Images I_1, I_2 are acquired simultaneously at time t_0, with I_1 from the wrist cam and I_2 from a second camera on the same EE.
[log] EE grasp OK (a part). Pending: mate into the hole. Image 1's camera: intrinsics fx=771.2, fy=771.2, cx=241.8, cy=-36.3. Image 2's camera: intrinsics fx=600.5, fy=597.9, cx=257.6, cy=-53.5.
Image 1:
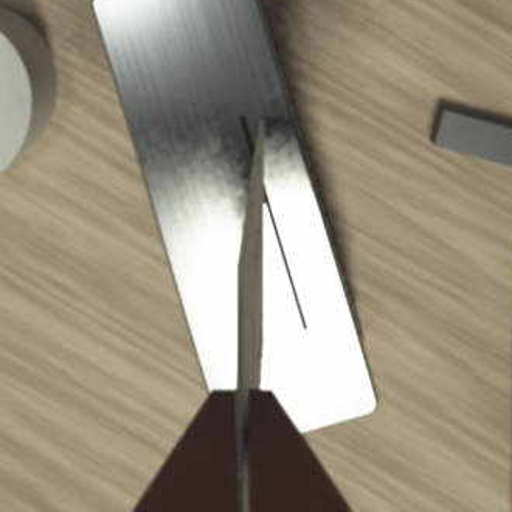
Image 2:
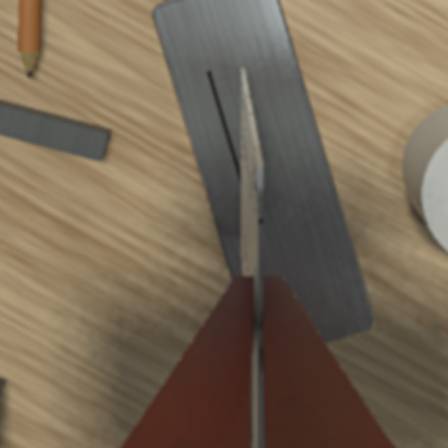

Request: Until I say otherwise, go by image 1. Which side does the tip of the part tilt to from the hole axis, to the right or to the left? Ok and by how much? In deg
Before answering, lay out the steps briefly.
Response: Tip at (262, 232)
50 mm back along its center line: (252, 337)
If it were straight, that would be at (263, 334)
The difference has a component of 10.7 px to the left
At about 5.78 px/mm, that's 10.7 / 5.78 = 1.9 mm
Its back end leans asin(1.9 / 50) = 2° that way, so its tip points to the right
Final answer: 2 deg right
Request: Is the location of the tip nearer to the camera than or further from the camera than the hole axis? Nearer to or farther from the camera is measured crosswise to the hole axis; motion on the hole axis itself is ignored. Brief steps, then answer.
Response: Image 1: tip at (262, 232), hole at (273, 222)
Image 2: tip at (242, 155), hole at (233, 154)
Let g be the gap along the axis, d the offset away from image 1's camera, and s the offset to the right in image 1
s ≈ -2.8 mm
In image 1 it looks 2.0 mm out along the axis: 0.32 g + 0.95 d + 0.02 s = 2.0
In image 2 it looks 0.4 mm out along the axis: 0.32 g - 0.94 d + 0.08 s = 0.4
Solving: g = 4.2 mm, d = 0.8 mm
Final answer: Further
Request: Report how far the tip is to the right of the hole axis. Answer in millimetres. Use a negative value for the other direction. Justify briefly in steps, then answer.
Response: Tip at (262, 232), hole at (273, 222)
Gap along the axis ≈ 4.2 mm
Pushed straight in, it lands at (262, 226)
Its miss has a component of 11.7 px to the left
Scale that way ≈ 4.12 px/mm
Offset = 11.7 / 4.12 = 2.8 mm
Final answer: -2.8
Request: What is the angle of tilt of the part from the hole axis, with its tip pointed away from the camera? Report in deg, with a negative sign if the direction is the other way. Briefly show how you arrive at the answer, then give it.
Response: Tip at (262, 232)
50 mm back along its center line: (252, 337)
If it were straight, that would be at (263, 334)
The difference has a component of 2.5 px further from the camera
At about 5.77 px/mm, that's 2.5 / 5.77 = 0.4 mm
Its back end leans asin(0.4 / 50) = 0° that way
Final answer: 0
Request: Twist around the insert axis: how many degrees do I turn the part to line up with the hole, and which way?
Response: 17°, counterclockwise
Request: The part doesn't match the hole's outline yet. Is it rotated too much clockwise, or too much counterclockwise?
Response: It's rotated too much clockwise.
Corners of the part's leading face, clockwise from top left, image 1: (260, 124), (264, 124), (264, 339), (260, 339)
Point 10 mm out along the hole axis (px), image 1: (274, 237)
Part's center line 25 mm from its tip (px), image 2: (245, 187)
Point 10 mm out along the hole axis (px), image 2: (232, 165)
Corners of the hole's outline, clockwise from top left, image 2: (207, 74), (211, 73), (259, 233), (255, 234)
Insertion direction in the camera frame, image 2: [-0.02, 0.01, 1.00]
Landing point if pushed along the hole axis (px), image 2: (242, 151)
